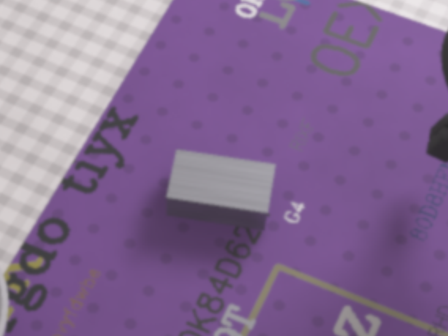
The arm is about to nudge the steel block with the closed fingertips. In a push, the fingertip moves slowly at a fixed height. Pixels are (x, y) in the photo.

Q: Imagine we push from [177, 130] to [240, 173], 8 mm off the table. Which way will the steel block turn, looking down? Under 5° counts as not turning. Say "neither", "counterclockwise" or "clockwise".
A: clockwise
